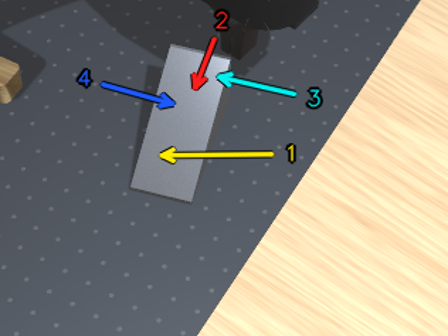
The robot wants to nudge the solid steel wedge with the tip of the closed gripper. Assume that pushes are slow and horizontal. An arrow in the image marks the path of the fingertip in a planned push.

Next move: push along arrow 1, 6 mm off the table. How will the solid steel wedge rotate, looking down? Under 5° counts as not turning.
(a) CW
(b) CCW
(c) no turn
a
